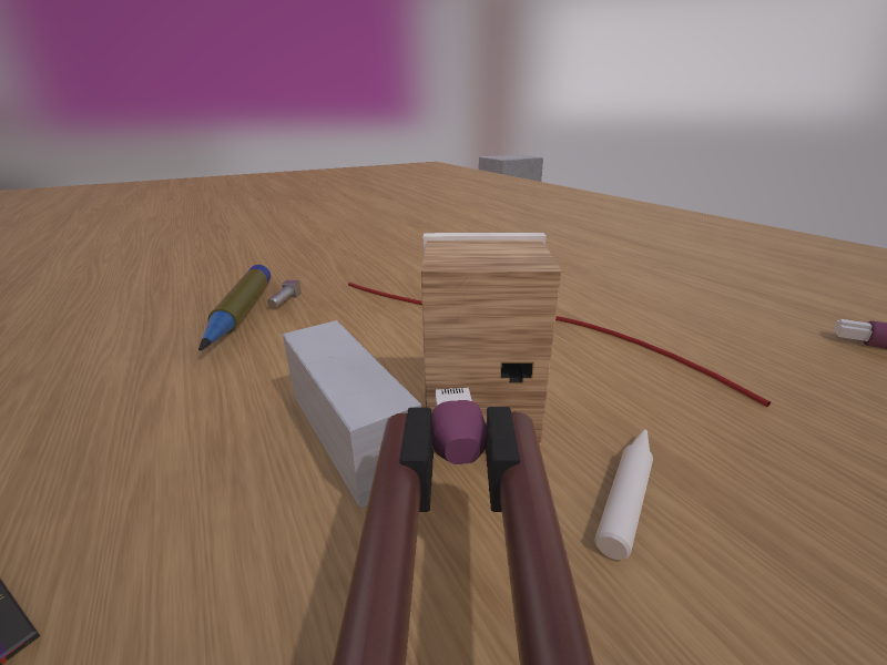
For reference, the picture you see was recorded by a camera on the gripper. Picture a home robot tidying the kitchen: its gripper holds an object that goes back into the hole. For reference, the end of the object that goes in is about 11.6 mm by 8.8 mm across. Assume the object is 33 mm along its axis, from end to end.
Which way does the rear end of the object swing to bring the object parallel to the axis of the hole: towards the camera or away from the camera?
Away
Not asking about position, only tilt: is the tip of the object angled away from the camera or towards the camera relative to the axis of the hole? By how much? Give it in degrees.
6° away
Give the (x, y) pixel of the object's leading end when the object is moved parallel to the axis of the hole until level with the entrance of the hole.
(452, 373)
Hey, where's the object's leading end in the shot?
(452, 396)
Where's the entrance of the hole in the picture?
(516, 370)
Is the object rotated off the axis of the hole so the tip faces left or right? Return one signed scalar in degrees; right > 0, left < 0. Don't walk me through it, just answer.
-6
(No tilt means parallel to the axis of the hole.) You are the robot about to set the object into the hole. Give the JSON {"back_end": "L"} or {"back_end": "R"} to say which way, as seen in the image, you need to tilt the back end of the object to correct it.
{"back_end": "L"}
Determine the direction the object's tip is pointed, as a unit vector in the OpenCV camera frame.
[-0.07, -0.34, 0.94]
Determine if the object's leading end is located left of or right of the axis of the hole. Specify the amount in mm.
24.6 mm left
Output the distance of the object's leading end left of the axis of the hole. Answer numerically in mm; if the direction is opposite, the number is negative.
+24.6
